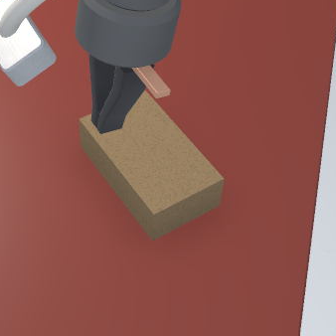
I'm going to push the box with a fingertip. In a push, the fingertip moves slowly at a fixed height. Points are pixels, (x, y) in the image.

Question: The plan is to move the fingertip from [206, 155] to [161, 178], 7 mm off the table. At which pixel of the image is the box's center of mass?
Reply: [148, 161]

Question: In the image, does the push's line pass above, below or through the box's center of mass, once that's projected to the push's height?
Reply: Below it

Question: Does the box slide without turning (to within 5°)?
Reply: No.
